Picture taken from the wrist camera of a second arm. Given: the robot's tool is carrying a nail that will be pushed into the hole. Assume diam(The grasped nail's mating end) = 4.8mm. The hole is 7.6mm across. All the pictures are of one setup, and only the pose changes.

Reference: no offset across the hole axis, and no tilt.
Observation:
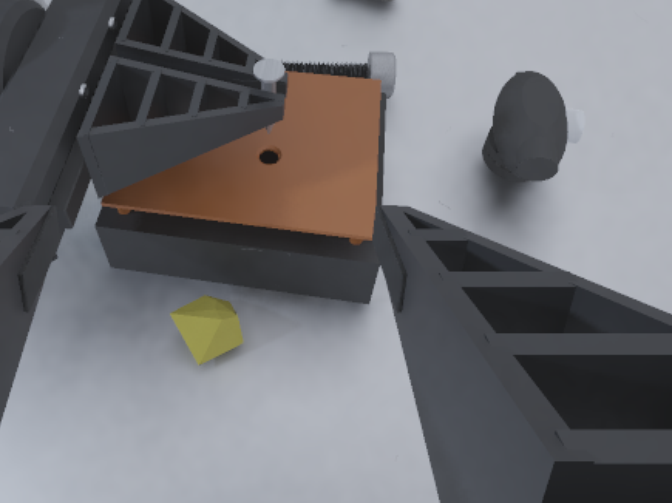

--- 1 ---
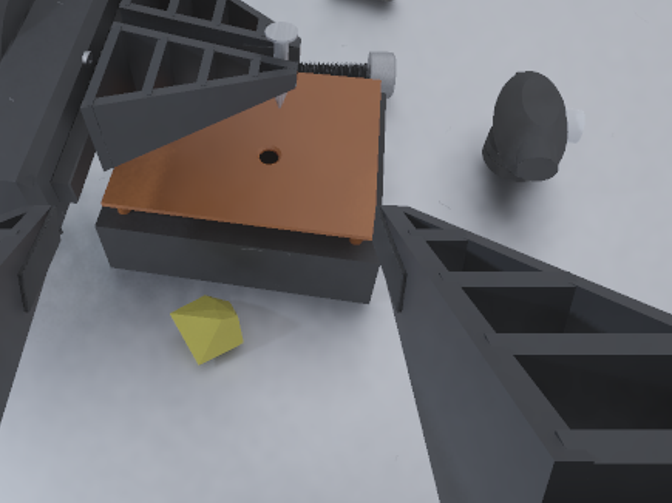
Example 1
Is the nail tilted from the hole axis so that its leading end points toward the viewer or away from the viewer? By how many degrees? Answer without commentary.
5° toward
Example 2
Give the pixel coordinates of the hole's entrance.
[268, 154]

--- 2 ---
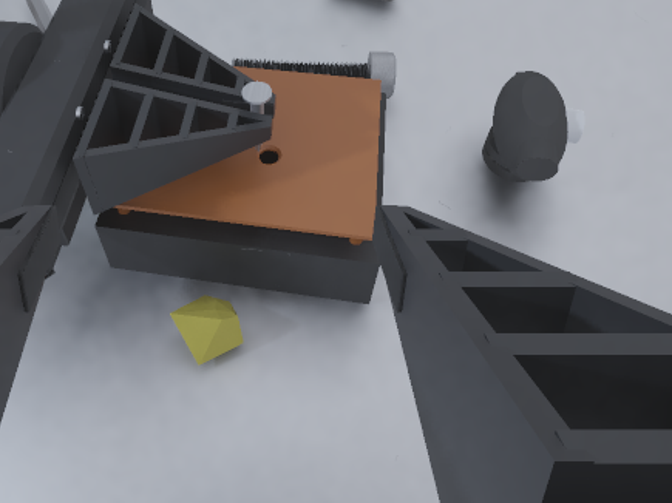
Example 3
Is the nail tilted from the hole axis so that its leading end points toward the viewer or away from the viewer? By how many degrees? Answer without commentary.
0°
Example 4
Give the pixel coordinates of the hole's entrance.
[268, 154]

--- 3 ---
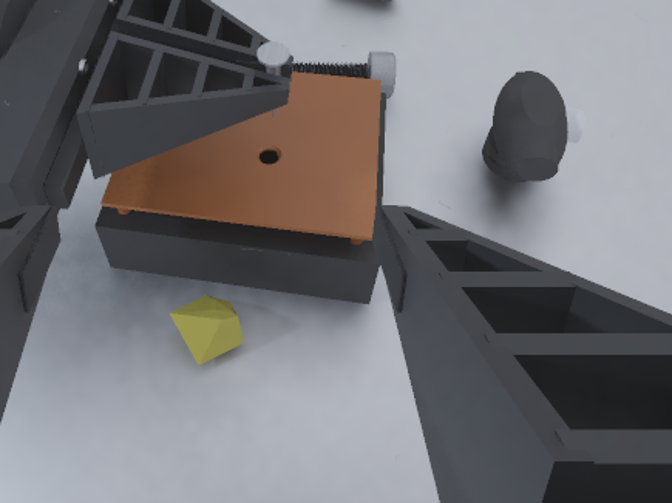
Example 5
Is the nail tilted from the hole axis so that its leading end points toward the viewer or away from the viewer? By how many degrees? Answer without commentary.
3° away
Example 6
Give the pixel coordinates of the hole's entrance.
[268, 154]

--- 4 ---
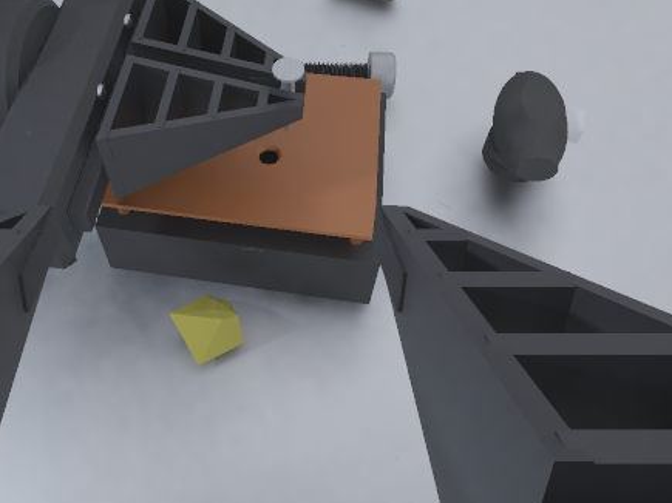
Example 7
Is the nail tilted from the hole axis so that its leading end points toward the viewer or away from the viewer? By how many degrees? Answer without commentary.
2° away
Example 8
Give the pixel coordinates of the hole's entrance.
[268, 154]
